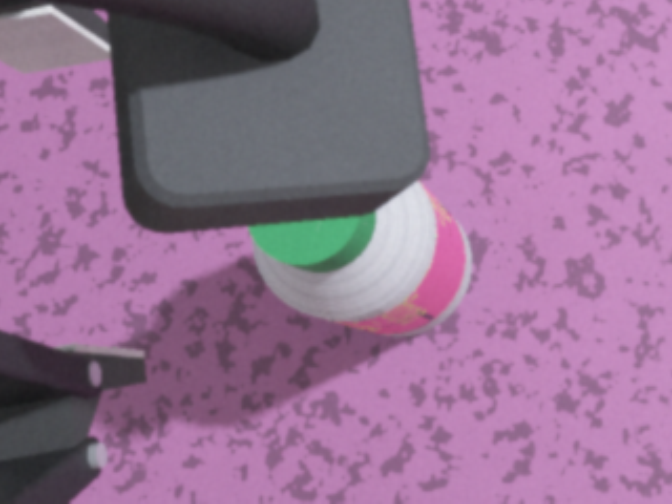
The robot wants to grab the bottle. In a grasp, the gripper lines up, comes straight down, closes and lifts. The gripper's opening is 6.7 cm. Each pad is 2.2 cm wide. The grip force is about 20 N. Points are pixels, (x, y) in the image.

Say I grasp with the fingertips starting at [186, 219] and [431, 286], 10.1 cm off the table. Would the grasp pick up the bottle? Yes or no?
Yes
